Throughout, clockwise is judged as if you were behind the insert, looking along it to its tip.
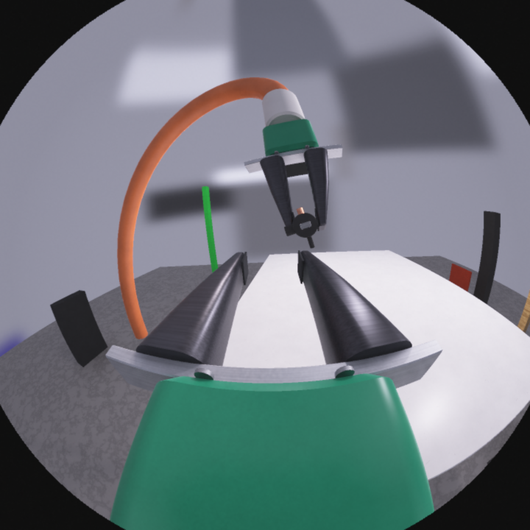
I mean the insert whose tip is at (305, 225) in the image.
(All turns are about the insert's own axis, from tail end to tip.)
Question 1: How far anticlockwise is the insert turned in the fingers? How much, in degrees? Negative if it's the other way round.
-9.8
